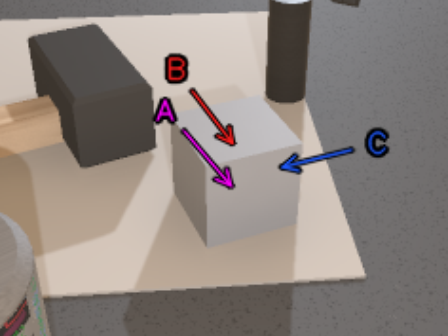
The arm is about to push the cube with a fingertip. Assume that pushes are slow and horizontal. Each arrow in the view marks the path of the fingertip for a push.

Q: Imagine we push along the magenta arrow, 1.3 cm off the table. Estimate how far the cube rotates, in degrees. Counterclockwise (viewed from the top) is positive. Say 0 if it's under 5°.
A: 0
